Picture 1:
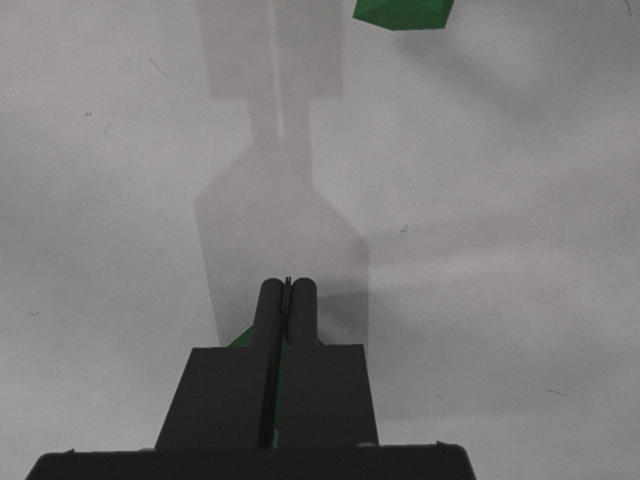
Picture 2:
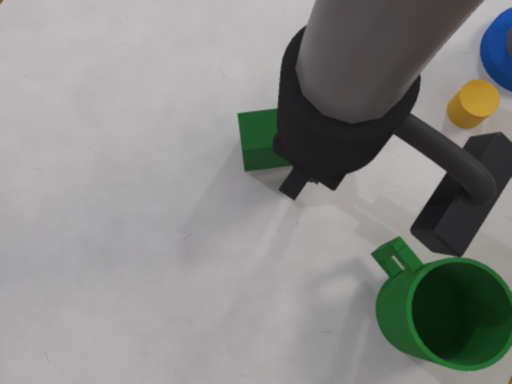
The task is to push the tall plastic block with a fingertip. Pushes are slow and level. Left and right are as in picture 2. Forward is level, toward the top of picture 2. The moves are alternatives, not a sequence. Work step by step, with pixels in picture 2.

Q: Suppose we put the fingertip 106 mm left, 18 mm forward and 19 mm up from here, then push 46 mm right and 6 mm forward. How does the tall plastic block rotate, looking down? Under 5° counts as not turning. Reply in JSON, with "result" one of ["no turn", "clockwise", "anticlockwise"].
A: Center of mass: (270, 140)
Path: (193, 146) to (246, 140)
The line of the push goes through the center of mass.
That leaves almost no lever to turn it.
Answer: {"result": "no turn"}

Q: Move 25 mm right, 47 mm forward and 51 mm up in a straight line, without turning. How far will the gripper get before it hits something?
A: Path of the gripper's tip: (312, 172) to (347, 100)
Height above the table: 22 mm to 73 mm
Nothing is in the way.
Answer: All the way

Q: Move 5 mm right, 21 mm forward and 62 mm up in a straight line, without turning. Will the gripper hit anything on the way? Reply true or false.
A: Path of the gripper's tip: (312, 172) to (325, 125)
Height above the table: 22 mm to 84 mm
Nothing is in the way.
Answer: false
